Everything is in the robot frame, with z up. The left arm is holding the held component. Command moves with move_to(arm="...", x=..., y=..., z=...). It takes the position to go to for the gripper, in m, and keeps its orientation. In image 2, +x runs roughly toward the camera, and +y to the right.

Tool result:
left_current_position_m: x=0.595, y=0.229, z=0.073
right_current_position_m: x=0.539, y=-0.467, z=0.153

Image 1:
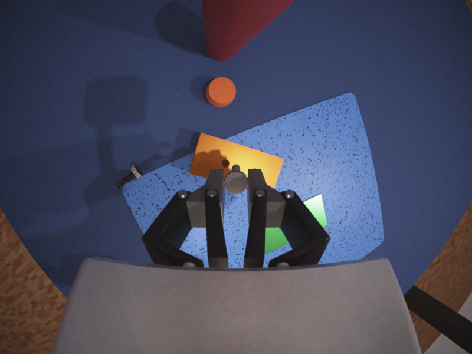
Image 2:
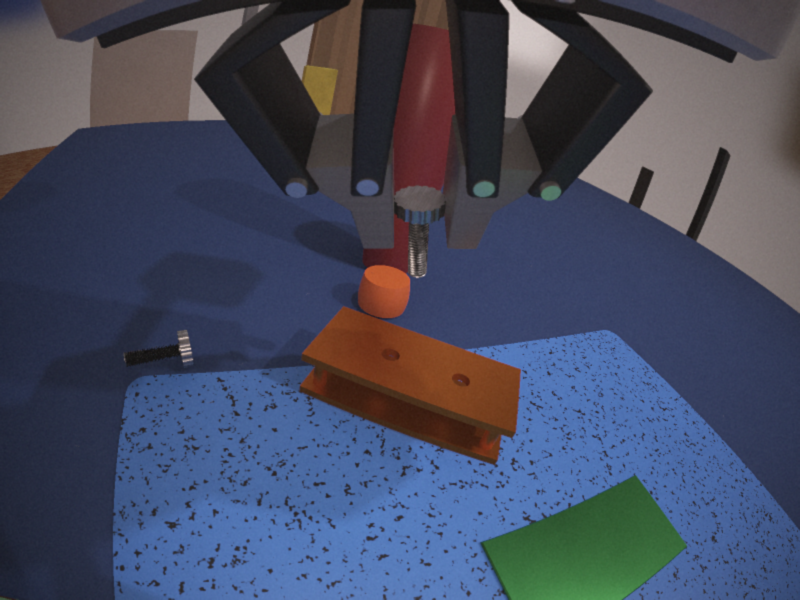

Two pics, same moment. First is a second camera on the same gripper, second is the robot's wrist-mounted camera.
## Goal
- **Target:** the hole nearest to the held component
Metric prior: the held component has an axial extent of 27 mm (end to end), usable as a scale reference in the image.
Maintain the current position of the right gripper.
move_to(arm="right", x=0.539, y=-0.467, z=0.153)
